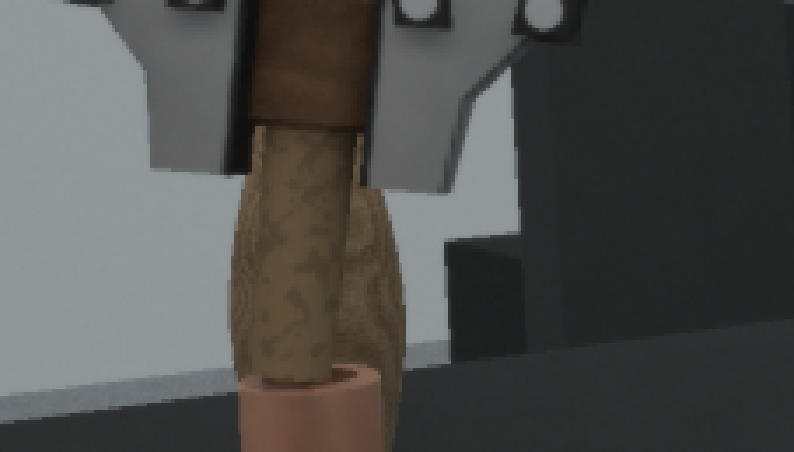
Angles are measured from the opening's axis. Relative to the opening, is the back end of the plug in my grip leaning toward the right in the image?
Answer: Yes
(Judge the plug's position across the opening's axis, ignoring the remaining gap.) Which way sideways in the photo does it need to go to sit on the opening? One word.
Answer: right
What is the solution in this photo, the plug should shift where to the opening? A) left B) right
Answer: B
